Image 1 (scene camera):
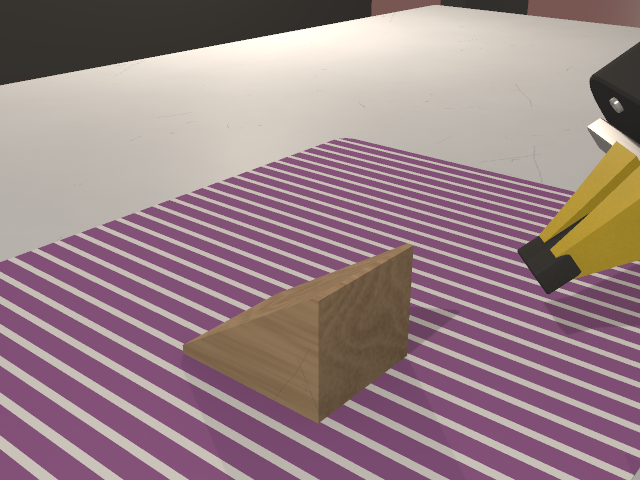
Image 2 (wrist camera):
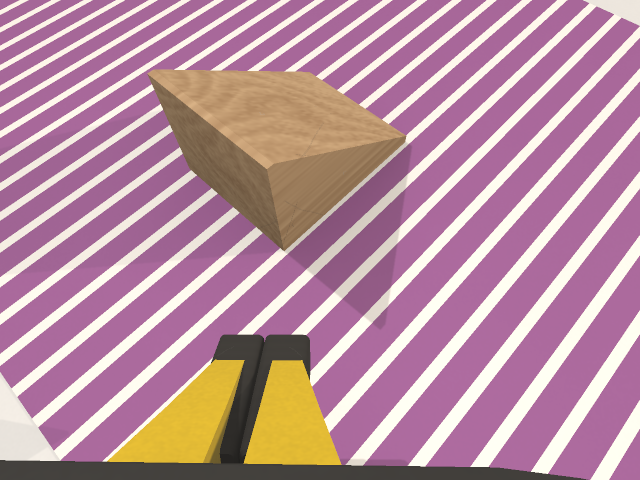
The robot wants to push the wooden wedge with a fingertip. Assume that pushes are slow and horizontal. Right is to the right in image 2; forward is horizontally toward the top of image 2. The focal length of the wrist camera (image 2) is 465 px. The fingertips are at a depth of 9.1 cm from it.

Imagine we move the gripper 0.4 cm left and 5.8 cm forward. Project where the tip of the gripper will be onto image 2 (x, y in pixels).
[261, 128]

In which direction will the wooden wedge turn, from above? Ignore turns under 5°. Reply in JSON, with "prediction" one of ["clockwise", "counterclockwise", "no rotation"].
{"prediction": "no rotation"}
